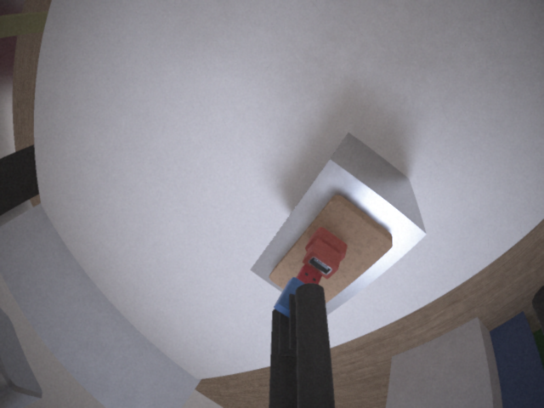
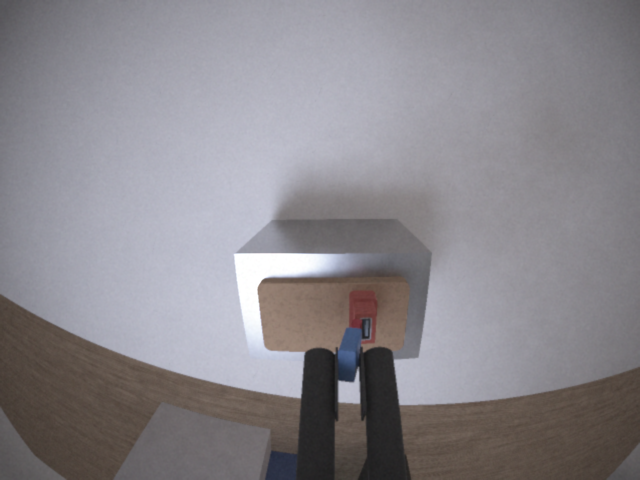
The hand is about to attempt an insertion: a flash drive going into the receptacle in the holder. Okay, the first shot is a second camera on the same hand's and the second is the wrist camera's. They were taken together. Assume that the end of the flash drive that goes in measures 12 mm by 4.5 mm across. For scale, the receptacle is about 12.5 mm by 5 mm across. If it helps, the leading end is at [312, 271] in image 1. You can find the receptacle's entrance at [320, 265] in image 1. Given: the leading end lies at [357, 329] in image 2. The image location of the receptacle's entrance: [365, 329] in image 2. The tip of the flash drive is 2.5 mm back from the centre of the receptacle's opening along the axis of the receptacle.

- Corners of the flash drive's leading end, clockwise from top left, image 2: [353, 318], [362, 319], [361, 339], [352, 338]
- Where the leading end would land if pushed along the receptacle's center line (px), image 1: [313, 268]
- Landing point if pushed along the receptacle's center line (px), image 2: [357, 326]
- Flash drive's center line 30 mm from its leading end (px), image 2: [346, 366]
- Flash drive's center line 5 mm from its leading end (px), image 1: [308, 277]
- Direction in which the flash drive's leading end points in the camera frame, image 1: [0.44, -0.55, 0.72]
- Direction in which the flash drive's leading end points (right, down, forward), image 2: [0.22, -0.25, 0.94]
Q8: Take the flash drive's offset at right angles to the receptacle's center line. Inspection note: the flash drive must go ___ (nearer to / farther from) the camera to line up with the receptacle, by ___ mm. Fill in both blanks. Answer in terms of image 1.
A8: Nearer to, 3.5 mm
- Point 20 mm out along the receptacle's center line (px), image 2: [369, 352]
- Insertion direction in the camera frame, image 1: [0.35, -0.41, 0.84]
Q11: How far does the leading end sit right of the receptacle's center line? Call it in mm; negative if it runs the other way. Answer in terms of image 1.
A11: -3.0
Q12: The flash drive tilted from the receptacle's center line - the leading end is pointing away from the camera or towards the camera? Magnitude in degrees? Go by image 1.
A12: Towards, 11°
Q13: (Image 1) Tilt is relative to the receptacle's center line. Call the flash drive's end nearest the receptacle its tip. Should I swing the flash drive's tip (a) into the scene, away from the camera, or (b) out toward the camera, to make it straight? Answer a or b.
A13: a
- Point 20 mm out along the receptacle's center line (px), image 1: [310, 290]
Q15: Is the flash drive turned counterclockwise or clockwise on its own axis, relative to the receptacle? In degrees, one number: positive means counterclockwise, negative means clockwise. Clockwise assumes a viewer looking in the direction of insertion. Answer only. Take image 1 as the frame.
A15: 0
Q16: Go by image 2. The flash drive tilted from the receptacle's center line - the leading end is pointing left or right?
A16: Right
